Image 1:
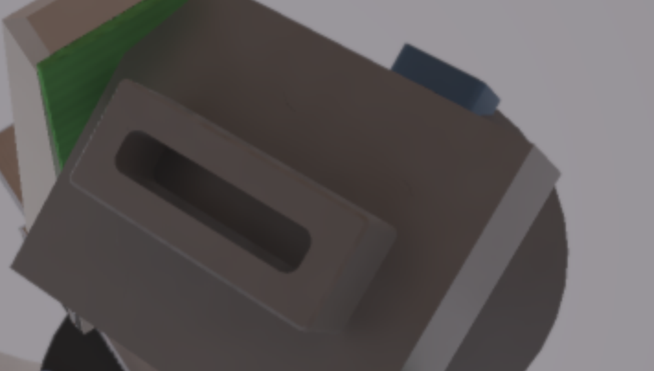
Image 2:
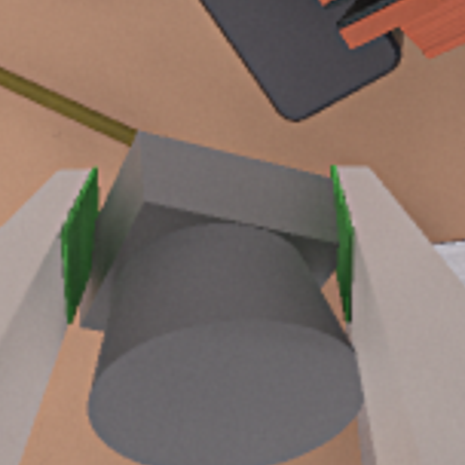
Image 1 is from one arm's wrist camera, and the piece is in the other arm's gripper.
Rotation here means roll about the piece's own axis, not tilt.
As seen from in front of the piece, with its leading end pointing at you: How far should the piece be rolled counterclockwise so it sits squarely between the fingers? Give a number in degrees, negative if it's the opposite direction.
-25
